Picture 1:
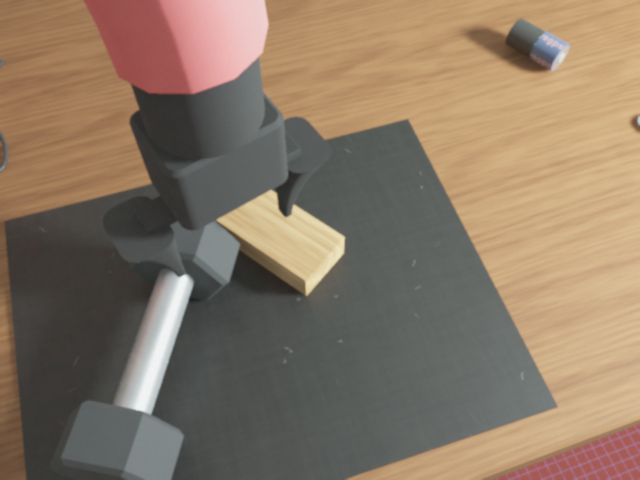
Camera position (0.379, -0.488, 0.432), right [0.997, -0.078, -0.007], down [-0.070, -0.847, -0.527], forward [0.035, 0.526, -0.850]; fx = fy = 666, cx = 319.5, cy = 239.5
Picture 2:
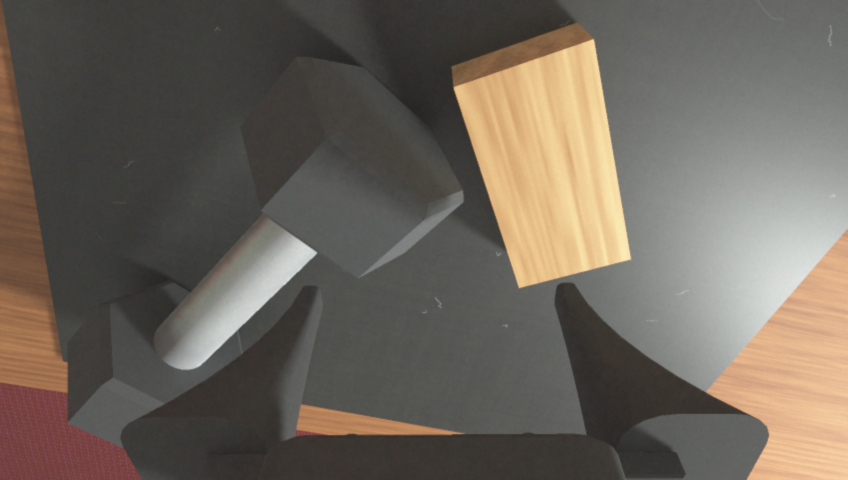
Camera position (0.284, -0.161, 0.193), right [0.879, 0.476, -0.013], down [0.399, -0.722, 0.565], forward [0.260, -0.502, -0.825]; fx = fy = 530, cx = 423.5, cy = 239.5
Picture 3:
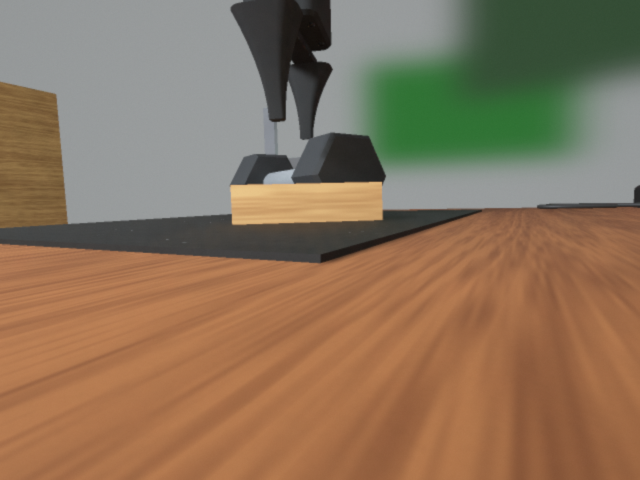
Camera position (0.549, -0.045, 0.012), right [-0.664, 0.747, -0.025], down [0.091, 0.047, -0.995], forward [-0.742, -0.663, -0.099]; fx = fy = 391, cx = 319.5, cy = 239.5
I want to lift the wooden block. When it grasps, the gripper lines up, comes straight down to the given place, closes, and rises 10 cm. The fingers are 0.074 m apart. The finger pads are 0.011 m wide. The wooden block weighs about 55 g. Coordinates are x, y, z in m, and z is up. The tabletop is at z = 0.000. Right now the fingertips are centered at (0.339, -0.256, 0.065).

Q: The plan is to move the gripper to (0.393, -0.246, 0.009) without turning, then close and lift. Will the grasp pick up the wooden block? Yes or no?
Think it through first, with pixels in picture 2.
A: Open fingertips: (473, 242) and (650, 240)
Their height above the table: 0.009 m
Way in: clear.
The fingers overlap it by 0.013 m from their tips.
Width at the pads: 0.048 m
Once gripped, the pads press on it about 10° from head-on.
Weight: about 55 g
Center of mass: (545, 167), 0.038 m horizontally from the middle of where it's gripped
The pads can hold that.
Answer: Yes
